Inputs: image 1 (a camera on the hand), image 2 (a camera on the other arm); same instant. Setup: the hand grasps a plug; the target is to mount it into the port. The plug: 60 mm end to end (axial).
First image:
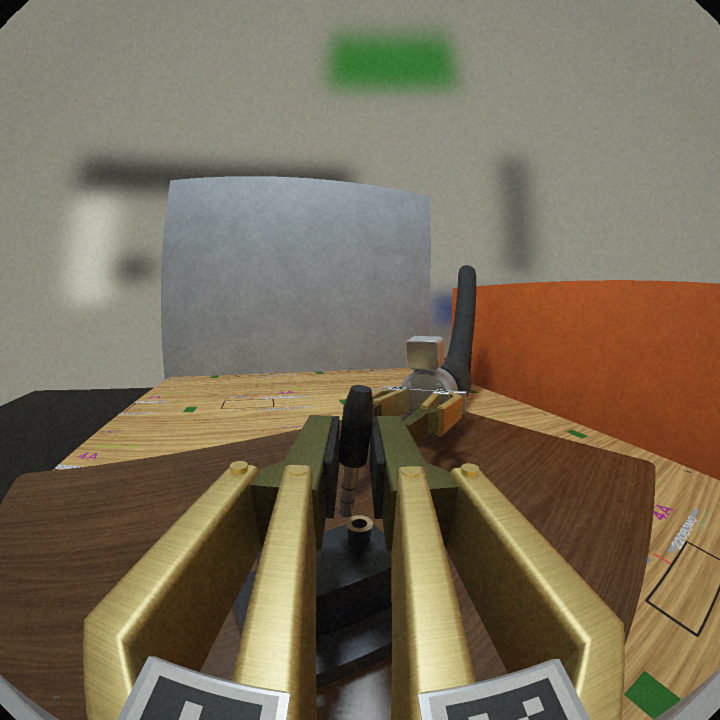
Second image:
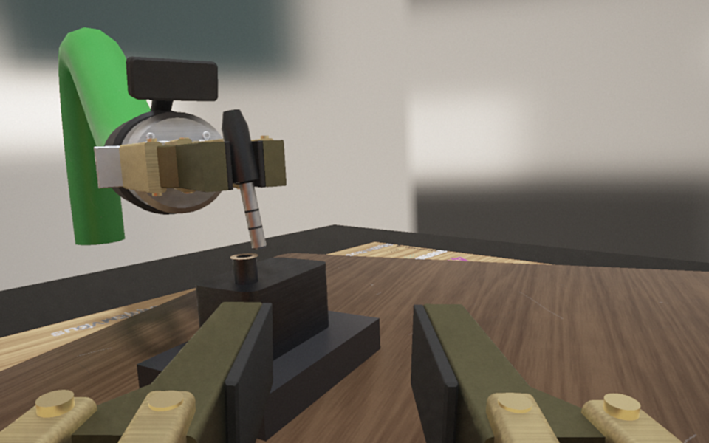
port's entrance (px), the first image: [359, 523]
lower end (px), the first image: [345, 514]
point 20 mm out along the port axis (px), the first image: [360, 486]
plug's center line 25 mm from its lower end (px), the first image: [351, 469]
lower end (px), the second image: [259, 248]
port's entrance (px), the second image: [244, 256]
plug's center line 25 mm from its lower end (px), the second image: [248, 192]
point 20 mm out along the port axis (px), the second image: [241, 211]
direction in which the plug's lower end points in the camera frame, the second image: [0.18, 0.98, 0.11]
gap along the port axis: 3 mm
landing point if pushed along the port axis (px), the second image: [260, 255]
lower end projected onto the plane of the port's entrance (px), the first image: [345, 519]

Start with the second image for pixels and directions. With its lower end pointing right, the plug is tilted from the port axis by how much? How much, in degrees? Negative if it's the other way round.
7

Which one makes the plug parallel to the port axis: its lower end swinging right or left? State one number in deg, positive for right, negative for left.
-7

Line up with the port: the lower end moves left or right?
left

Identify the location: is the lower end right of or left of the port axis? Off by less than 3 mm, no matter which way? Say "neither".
right

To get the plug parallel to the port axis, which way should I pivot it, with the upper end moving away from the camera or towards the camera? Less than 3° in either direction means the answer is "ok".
towards

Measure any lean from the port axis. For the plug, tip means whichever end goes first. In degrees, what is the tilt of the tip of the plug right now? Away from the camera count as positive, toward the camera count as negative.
-4°
